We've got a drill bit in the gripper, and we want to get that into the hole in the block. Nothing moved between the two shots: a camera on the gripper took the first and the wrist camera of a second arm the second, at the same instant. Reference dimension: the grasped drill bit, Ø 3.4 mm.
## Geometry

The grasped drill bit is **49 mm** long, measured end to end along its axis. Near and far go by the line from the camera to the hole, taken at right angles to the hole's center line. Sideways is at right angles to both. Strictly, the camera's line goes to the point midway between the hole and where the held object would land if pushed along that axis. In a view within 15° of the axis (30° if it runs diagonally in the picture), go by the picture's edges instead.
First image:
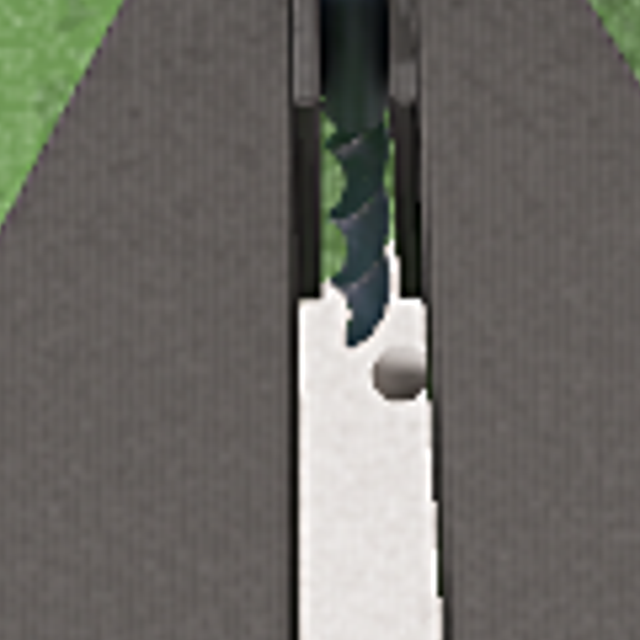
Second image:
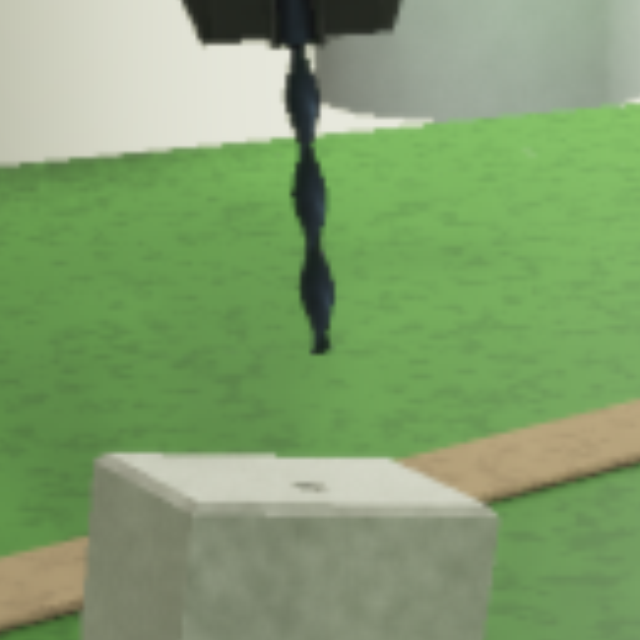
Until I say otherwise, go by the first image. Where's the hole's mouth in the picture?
(401, 372)
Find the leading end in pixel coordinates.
(362, 323)
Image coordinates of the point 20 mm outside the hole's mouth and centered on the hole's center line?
(329, 231)
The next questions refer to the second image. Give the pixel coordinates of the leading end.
(321, 351)
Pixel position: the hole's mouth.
(309, 486)
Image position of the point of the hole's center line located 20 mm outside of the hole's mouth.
(332, 270)
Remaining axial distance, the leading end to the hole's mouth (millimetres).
12.3 mm
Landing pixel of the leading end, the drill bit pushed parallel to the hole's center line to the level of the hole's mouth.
(307, 482)
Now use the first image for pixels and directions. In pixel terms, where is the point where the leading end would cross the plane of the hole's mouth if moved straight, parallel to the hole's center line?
(405, 406)
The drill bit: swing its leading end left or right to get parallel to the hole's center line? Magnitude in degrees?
10° right
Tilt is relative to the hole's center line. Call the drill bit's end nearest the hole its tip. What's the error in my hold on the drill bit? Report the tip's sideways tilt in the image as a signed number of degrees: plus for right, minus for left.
-10°
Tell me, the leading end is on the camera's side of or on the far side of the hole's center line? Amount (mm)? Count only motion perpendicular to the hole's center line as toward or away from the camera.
1.9 mm to the camera's side
